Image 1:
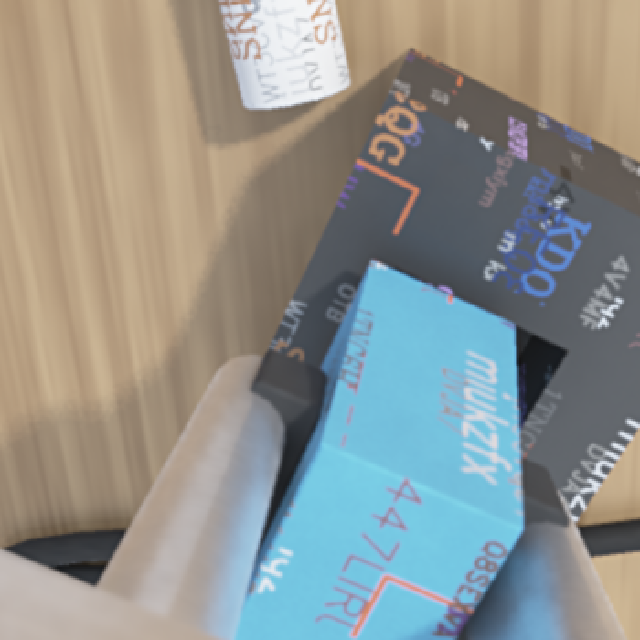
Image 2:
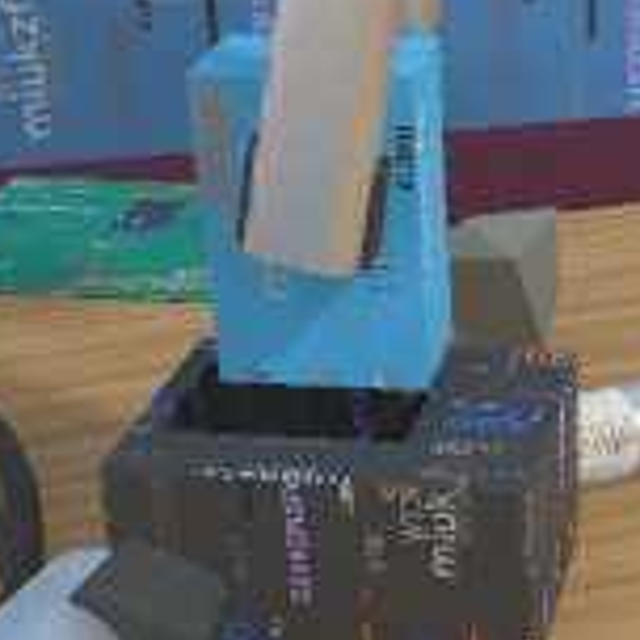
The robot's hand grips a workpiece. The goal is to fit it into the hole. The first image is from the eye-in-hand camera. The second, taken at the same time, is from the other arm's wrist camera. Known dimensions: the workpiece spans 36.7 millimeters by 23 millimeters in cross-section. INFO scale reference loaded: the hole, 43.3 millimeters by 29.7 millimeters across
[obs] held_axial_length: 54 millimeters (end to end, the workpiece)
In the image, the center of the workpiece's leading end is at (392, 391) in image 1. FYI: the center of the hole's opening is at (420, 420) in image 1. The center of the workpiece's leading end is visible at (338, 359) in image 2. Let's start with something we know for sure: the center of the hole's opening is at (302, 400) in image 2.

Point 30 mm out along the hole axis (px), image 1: (403, 524)
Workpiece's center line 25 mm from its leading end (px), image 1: (377, 477)
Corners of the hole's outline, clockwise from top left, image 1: (394, 266), (569, 350), (442, 556), (283, 483)
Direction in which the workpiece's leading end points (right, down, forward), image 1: [0.09, -0.43, 0.90]
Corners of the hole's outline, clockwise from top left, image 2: (209, 362), (440, 372), (405, 443), (157, 430)
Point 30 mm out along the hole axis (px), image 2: (289, 236)
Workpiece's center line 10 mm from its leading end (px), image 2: (334, 306)
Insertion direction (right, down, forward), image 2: [0.03, 0.86, 0.51]
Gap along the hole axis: 5.1 mm
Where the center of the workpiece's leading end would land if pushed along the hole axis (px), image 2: (340, 386)
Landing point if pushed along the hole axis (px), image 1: (395, 376)
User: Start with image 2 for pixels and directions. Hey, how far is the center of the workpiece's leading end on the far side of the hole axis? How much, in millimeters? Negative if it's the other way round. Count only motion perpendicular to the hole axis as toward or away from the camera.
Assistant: 5.1
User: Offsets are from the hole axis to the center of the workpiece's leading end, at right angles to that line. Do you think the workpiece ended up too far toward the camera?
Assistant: No
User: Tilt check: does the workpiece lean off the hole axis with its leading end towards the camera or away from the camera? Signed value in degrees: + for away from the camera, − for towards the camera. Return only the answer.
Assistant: 1
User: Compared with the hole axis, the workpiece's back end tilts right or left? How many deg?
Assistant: 0°
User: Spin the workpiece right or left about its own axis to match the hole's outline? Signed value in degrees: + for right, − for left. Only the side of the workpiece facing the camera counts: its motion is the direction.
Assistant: -1
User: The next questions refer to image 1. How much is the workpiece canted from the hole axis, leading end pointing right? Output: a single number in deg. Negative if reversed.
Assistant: -1
